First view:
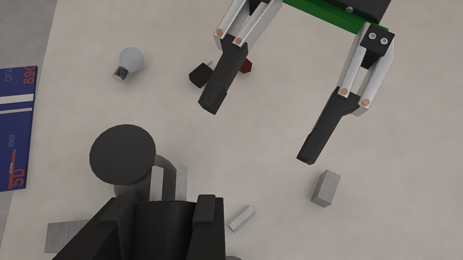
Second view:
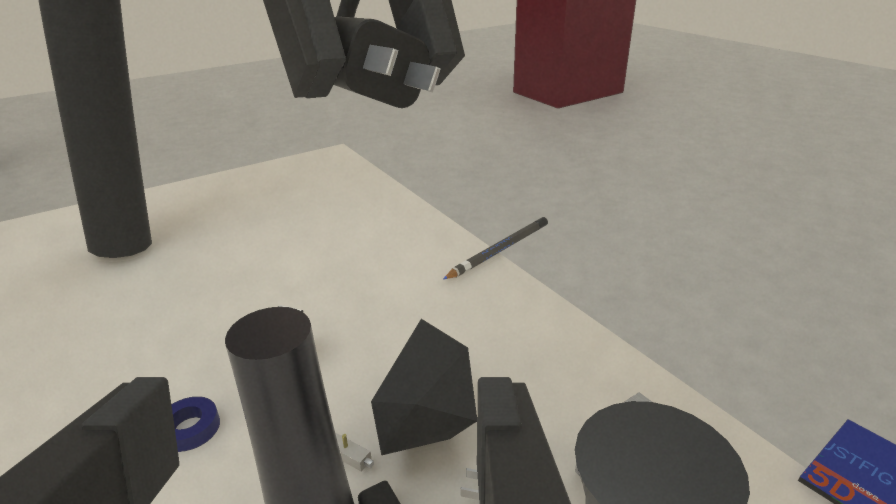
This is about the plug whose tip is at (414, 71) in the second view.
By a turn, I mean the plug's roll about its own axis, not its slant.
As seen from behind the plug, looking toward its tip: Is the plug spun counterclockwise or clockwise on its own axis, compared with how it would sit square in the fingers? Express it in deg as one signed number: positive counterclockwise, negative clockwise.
+23
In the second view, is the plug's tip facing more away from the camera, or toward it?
Toward
